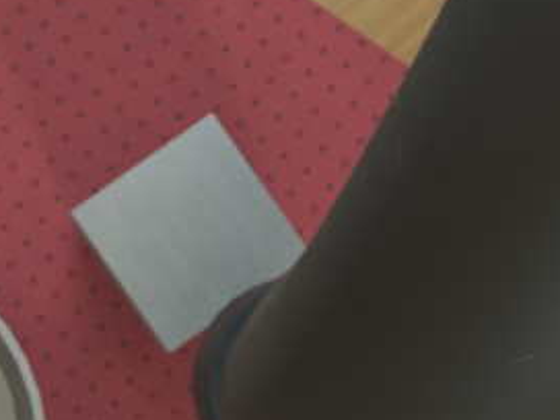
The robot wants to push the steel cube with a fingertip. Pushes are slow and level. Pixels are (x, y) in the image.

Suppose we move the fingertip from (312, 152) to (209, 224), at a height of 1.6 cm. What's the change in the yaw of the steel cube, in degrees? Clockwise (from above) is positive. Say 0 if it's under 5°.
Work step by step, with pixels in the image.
In the image, it goes mostly left.
The center of mass is at (186, 237).
The push's line passes through the center of mass.
Pushing left, through the center of mass, slides it with almost no turn.
Answer: 0
